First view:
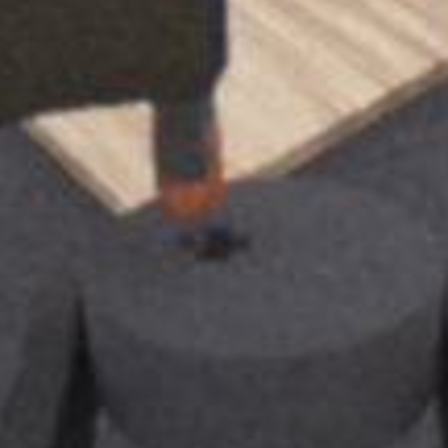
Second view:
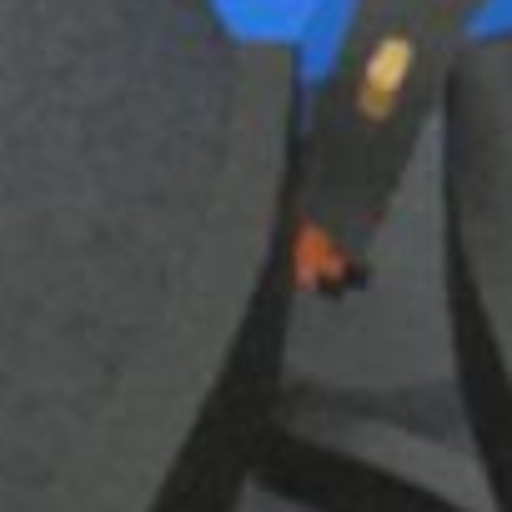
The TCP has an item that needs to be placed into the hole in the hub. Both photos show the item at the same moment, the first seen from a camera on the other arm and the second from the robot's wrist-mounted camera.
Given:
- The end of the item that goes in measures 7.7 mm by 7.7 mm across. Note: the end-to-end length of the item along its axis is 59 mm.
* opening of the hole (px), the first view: [214, 242]
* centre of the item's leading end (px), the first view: [189, 193]
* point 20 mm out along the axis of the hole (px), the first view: [207, 81]
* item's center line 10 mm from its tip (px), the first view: [185, 121]
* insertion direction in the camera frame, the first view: [-0.01, 0.85, 0.53]
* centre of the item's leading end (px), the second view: [311, 256]
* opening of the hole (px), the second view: [335, 270]
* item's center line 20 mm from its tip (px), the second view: [355, 153]
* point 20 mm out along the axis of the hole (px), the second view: [343, 162]
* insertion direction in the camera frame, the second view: [-0.12, 0.68, 0.72]
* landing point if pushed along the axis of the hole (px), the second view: [310, 283]
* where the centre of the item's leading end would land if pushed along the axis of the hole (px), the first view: [192, 234]
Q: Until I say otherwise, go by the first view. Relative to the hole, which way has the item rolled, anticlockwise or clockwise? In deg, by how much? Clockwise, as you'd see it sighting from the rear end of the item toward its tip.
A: 3.9 deg clockwise
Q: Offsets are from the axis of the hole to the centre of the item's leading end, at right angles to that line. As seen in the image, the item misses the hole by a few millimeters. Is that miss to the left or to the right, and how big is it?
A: To the left, 2.6 mm
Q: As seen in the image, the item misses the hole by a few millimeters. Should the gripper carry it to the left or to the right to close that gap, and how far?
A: To the right, 2.6 mm
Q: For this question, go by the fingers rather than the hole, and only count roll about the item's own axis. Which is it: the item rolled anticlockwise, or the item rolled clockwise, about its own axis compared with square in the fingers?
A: clockwise
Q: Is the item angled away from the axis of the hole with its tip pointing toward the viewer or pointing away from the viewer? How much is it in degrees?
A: 11.7 deg away
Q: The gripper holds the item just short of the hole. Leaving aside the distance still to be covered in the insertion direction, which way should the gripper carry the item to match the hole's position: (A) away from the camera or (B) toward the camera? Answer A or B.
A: B
